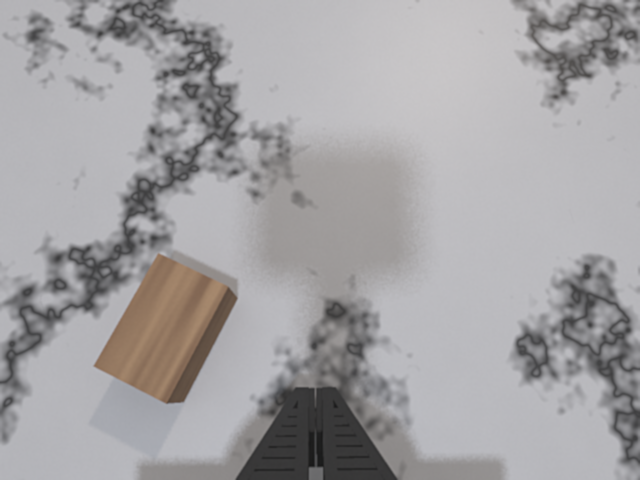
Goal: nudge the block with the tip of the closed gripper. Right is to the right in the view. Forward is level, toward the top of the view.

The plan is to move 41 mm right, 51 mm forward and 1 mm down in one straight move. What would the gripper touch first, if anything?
Nothing

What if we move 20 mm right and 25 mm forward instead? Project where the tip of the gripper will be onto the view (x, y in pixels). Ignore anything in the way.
(382, 320)
